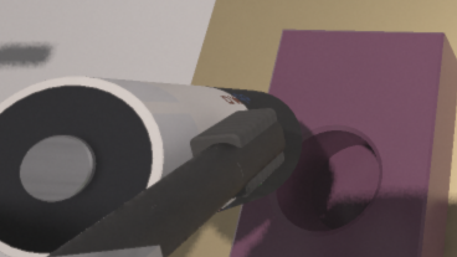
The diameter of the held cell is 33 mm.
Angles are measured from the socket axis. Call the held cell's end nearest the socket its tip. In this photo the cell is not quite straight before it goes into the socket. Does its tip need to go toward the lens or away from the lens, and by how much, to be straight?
Toward the lens, 7°

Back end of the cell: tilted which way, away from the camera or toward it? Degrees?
Toward the camera, 7°

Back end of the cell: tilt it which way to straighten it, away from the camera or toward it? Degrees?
Away from the camera, 7°

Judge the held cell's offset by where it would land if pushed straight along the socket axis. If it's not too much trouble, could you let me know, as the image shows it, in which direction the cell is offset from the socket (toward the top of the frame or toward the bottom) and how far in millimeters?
Toward the top of the frame, 2.2 mm

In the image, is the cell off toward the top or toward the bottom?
Top

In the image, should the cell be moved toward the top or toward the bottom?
Bottom

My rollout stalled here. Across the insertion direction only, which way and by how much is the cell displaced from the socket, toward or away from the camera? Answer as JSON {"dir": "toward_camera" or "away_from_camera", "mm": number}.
{"dir": "away_from_camera", "mm": 12.2}

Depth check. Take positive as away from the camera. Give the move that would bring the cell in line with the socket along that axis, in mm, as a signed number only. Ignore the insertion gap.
-12.2

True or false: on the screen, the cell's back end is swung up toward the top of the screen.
False
